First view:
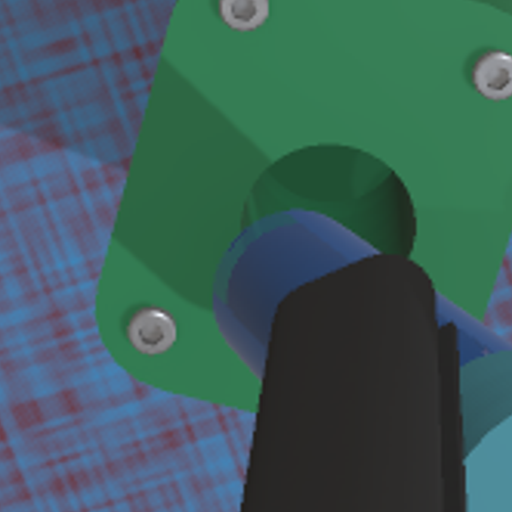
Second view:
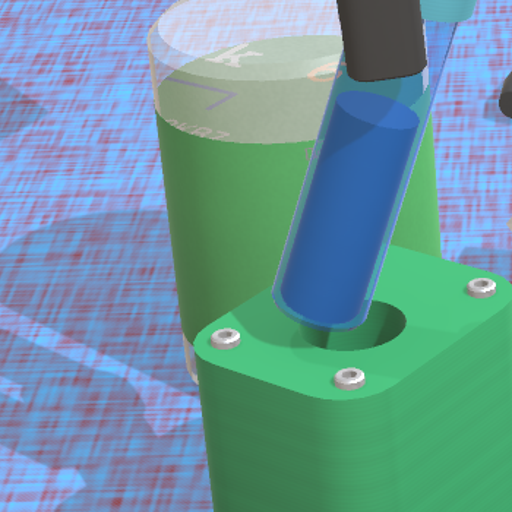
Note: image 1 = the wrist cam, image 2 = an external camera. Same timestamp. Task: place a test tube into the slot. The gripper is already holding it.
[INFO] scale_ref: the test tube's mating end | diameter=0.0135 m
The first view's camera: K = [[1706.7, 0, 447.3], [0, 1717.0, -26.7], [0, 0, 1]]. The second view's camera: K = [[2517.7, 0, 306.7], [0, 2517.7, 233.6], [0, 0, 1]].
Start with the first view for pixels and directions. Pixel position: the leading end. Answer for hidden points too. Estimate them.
(288, 287)
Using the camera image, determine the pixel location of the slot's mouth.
(328, 227)
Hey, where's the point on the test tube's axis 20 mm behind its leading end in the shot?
(364, 355)
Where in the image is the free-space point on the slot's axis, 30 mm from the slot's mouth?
(325, 399)
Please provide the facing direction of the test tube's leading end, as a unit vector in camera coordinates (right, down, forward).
[-0.36, -0.08, 0.93]
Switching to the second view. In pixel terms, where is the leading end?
(317, 309)
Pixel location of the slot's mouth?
(352, 324)
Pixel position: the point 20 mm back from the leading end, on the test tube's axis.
(356, 179)
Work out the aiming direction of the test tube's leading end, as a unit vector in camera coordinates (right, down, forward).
[-0.26, 0.88, 0.40]
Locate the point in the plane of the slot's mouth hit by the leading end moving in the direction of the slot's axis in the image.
(319, 334)
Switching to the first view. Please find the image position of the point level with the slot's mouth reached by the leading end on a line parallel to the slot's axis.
(289, 268)
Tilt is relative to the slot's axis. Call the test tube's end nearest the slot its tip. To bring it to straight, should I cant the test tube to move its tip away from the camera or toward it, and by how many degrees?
Tip toward the camera, 10°
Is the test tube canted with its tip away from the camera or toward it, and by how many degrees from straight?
Tip away from the camera, 10°
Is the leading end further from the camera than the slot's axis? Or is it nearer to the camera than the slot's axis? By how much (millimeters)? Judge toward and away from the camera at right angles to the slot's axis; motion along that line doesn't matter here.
3.9 mm further
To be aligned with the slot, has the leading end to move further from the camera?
no
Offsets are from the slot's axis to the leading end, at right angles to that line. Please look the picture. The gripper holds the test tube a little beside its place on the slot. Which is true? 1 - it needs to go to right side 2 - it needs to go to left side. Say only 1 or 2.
1
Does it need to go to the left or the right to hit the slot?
right
